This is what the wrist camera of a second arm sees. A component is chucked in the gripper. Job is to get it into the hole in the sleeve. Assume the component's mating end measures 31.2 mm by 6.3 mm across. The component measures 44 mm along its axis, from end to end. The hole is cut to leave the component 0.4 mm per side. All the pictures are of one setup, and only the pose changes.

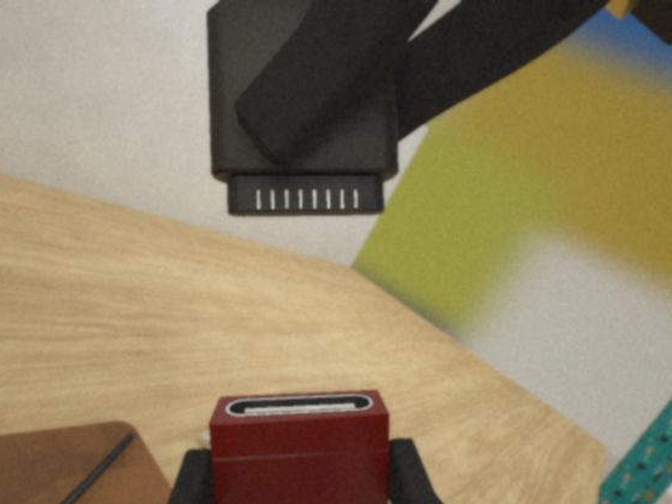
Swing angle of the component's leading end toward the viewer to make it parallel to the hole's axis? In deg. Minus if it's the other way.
-10
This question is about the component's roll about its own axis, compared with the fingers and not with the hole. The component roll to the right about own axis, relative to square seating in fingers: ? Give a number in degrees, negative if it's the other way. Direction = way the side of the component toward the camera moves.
29
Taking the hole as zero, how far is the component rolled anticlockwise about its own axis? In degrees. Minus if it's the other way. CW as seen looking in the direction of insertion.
2
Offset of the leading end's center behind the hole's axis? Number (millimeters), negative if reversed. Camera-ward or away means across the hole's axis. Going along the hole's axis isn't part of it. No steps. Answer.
-5.1

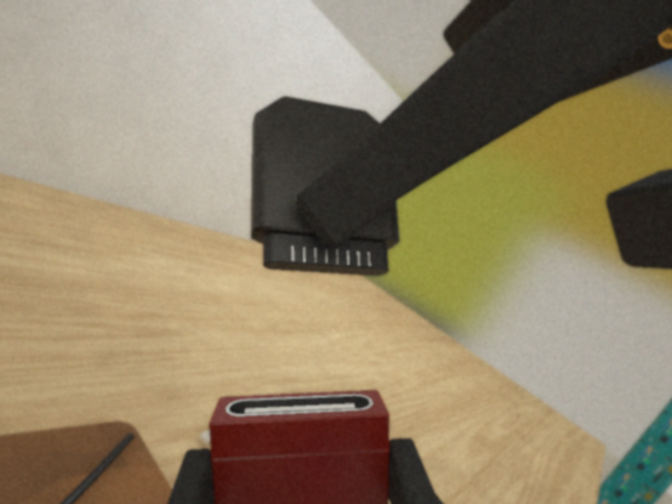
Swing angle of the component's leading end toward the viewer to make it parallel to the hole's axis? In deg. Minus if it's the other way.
-25
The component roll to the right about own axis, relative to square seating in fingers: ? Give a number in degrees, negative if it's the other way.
12
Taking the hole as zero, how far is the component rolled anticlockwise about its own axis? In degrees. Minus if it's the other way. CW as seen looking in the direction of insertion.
14
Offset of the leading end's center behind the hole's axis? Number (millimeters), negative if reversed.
9.8

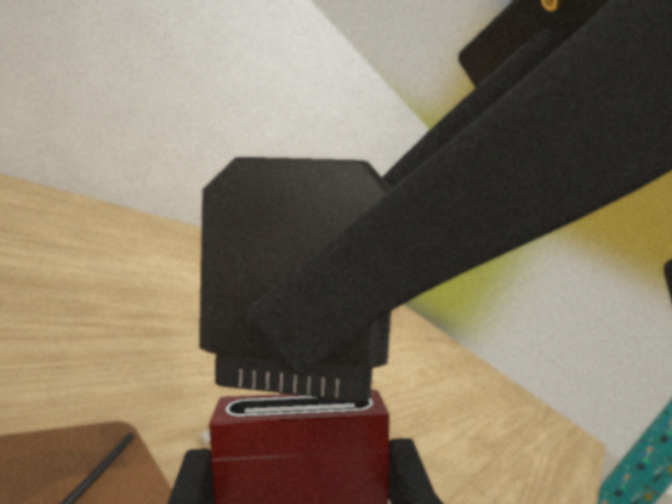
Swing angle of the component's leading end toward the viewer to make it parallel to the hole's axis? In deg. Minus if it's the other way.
-4
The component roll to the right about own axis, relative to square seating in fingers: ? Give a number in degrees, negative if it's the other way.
-13
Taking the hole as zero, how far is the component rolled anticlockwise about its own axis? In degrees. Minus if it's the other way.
-13
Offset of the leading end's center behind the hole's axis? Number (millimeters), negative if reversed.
-12.5

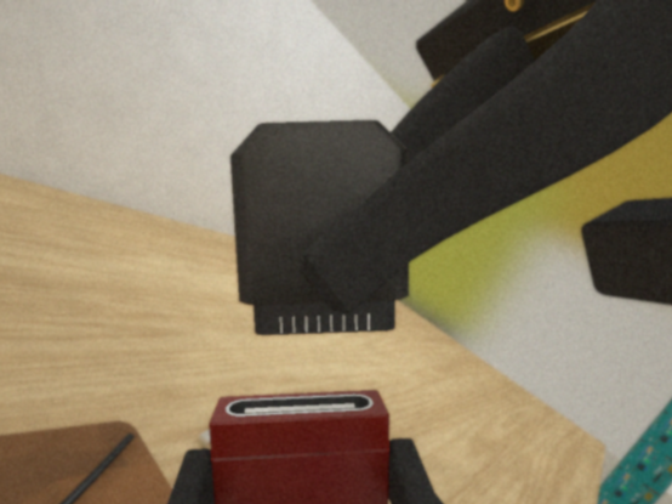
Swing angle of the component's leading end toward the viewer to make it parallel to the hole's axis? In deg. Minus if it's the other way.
-2
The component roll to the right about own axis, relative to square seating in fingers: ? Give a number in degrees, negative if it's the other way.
-15
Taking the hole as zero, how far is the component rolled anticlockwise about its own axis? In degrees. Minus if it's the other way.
-3

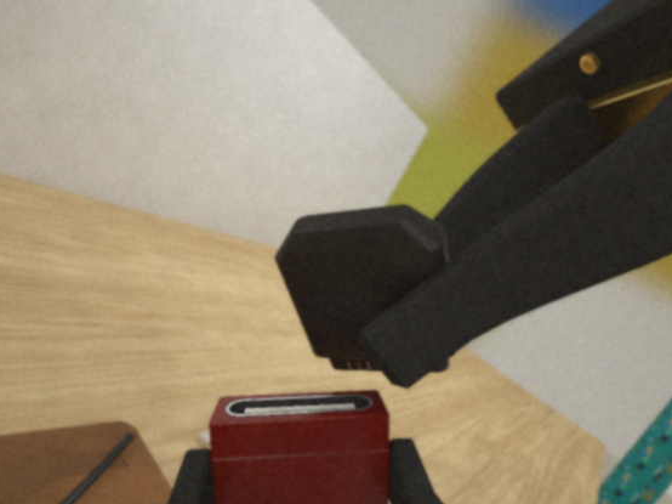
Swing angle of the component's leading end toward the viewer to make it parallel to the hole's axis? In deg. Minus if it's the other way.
27
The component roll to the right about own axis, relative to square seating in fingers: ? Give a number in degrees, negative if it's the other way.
-27
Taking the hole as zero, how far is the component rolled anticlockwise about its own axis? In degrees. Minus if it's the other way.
-23
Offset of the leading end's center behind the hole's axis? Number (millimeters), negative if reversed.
16.2

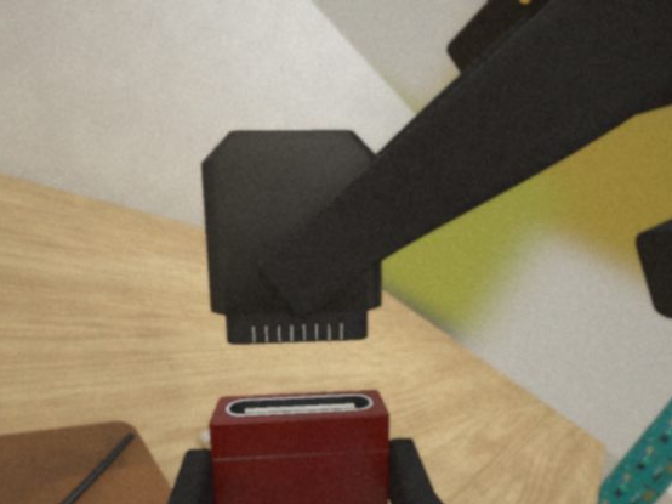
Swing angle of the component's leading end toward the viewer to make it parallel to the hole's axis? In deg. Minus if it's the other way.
0
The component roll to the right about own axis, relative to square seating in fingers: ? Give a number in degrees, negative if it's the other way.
0
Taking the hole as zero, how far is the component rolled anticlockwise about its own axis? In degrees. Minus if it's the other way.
0
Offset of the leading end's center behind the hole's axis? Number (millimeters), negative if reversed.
0.0

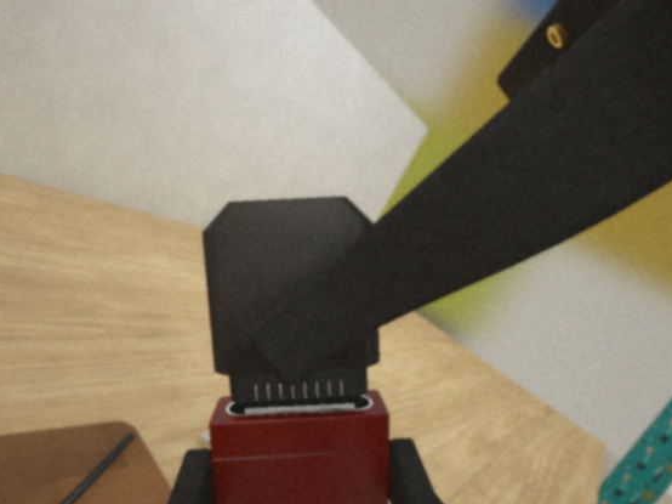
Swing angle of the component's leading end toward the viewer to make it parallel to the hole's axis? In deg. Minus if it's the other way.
-2
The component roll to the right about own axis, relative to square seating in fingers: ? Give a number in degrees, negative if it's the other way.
11
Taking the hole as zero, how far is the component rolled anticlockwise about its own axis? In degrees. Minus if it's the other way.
-2
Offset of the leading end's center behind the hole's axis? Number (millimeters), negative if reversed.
0.0

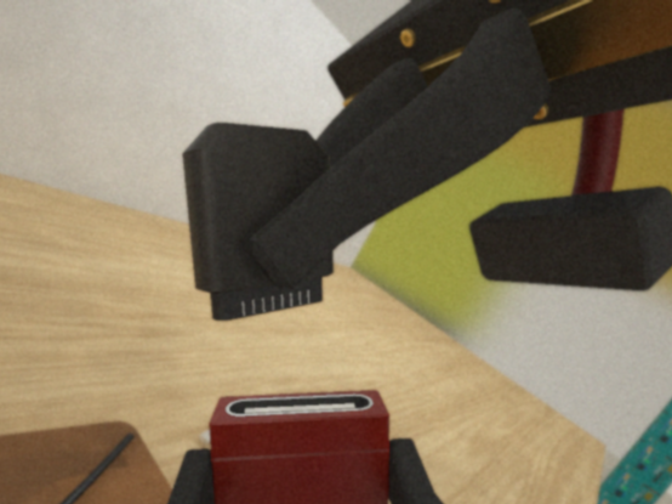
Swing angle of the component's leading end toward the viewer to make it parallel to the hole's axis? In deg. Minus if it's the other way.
0
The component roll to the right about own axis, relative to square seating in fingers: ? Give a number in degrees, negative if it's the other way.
10
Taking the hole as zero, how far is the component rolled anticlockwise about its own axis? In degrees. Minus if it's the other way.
34
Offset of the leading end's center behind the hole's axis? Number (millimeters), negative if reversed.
15.3
